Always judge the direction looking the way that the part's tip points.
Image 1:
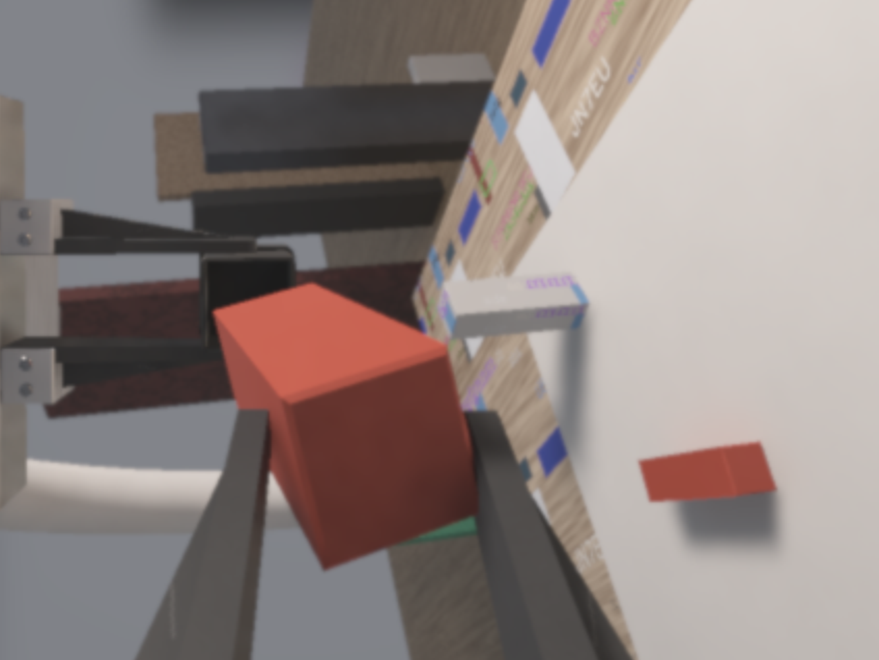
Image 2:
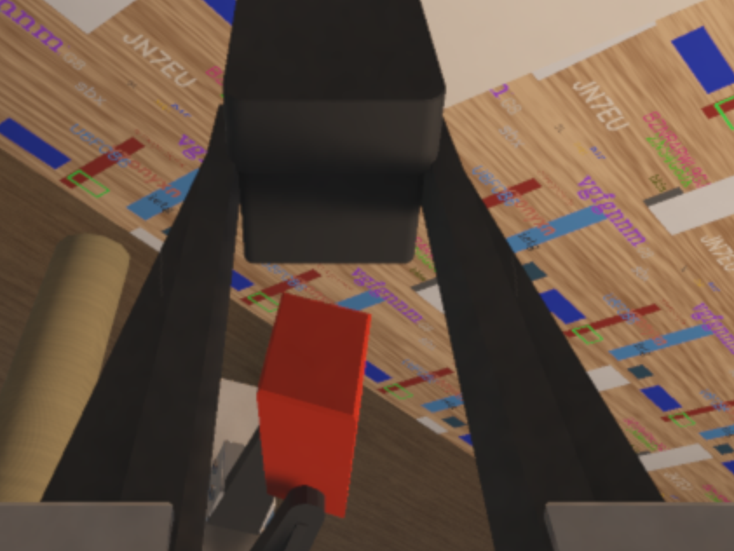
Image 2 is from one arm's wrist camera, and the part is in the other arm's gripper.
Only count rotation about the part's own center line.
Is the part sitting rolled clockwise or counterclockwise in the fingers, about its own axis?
Counterclockwise
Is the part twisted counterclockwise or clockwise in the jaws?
Counterclockwise
